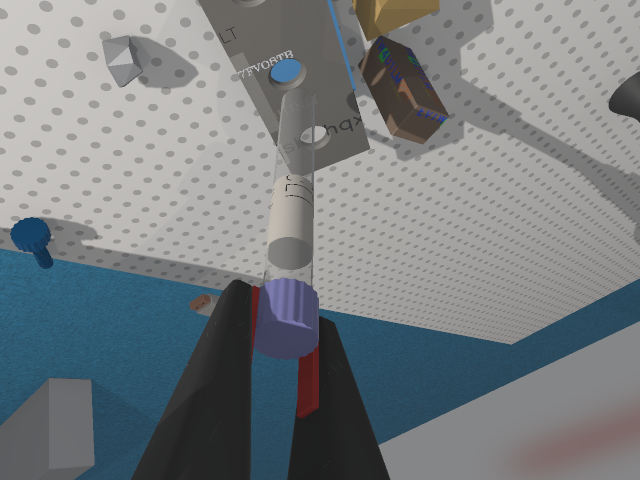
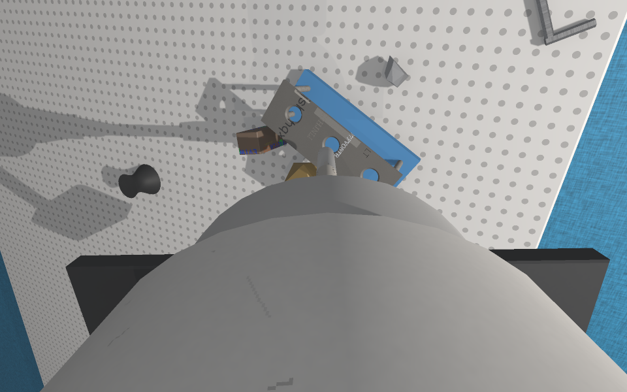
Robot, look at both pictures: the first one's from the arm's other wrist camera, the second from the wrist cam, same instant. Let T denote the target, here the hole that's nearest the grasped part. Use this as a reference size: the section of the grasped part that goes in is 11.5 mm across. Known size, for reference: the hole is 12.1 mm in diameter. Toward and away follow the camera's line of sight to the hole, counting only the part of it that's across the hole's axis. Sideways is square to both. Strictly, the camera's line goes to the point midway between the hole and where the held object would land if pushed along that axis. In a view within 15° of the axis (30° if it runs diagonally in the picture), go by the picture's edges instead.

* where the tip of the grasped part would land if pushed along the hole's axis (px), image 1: x=285, y=66
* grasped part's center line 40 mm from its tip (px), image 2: x=326, y=170
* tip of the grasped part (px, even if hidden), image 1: x=298, y=101
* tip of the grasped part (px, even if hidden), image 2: x=325, y=154

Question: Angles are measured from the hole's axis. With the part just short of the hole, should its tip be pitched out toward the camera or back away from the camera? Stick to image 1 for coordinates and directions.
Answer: Out toward the camera

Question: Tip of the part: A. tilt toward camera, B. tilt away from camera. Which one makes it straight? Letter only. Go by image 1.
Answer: A
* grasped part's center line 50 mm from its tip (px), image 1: x=293, y=192

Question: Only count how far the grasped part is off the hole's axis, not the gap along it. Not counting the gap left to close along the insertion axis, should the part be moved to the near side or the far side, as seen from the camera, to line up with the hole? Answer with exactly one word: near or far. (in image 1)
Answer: far
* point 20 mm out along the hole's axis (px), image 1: x=300, y=111
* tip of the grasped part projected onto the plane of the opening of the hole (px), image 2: x=334, y=149
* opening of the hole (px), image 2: x=331, y=145
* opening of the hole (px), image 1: x=287, y=74

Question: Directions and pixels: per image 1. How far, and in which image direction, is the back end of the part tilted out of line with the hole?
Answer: 12° to the left

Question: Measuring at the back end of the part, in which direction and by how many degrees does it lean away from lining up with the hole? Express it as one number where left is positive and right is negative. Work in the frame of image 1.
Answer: +12°
